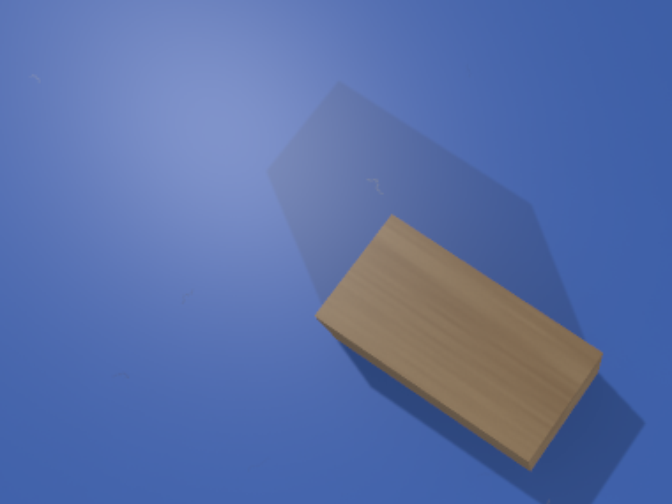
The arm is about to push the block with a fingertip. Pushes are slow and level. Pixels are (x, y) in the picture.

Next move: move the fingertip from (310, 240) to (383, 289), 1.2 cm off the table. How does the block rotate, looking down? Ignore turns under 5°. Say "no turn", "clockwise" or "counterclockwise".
no turn

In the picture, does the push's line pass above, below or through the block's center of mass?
Through it

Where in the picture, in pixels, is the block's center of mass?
(462, 345)

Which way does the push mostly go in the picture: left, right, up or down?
right
